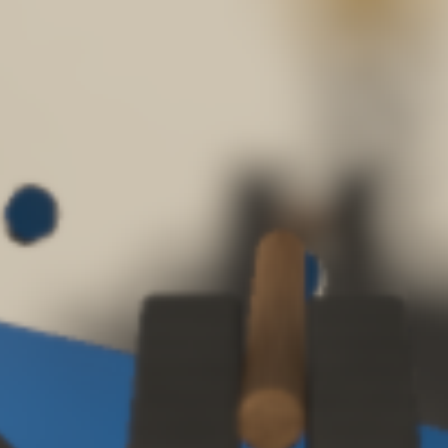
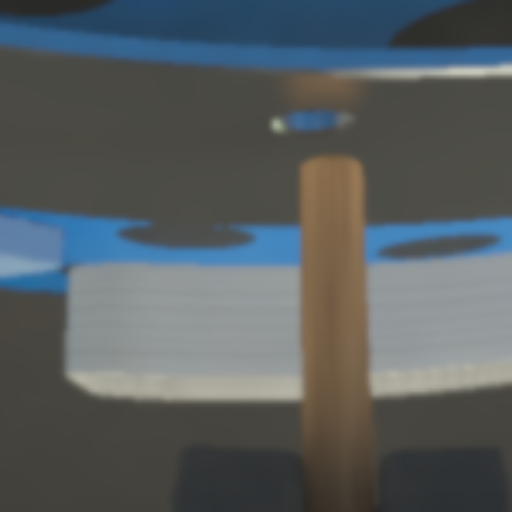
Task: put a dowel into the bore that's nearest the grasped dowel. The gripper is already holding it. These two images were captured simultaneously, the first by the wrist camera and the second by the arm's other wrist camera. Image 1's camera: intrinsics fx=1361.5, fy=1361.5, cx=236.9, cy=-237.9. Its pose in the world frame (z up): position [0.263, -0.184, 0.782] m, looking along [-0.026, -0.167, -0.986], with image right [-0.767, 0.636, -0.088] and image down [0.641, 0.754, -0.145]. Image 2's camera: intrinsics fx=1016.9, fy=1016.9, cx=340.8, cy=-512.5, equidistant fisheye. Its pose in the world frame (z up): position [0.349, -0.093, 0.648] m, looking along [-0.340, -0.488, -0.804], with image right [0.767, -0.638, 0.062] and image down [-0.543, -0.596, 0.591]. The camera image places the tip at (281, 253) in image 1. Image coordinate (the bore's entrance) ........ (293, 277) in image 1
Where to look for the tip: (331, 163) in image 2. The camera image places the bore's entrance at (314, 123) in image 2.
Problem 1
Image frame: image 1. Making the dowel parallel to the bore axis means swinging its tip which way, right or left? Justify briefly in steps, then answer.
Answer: Tip at (281, 253)
30 mm back along its center line: (275, 354)
If it were straight, that would be at (262, 322)
The difference has a component of 12.4 px right
At about 10.96 px/mm, that's 12.4 / 10.96 = 1.1 mm
Its tail end leans asin(1.1 / 30) = 2° that way, so its tip points left
Final answer: Right
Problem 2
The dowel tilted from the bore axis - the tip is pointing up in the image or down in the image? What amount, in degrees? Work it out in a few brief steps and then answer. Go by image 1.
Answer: Tip at (281, 253)
30 mm back along its center line: (275, 354)
If it were straight, that would be at (262, 322)
The difference has a component of 32.0 px down in the image
At about 11.54 px/mm, that's 32.0 / 11.54 = 2.8 mm
Its tail end leans asin(2.8 / 30) = 5° that way, so its tip points up in the image
Final answer: Up, 5°
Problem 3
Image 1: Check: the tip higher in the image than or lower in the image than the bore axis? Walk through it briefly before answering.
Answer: Tip at (281, 253), bore at (293, 277)
Gap along the axis ≈ 3.0 mm
Pushed straight in, it lands at (282, 247)
Its miss has a component of 29.1 px up in the image
Scale that way ≈ 9.08 px/mm
Offset = 29.1 / 9.08 = 3.2 mm
Final answer: Higher
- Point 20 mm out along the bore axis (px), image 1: (284, 322)
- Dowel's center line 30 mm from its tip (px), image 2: (339, 488)
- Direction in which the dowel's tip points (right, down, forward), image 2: [-0.02, -0.52, 0.86]
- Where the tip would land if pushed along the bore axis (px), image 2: (329, 133)
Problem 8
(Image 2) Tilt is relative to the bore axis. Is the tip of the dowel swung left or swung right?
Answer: It's swung right.
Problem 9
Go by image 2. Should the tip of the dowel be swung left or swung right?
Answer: It should be swung left.
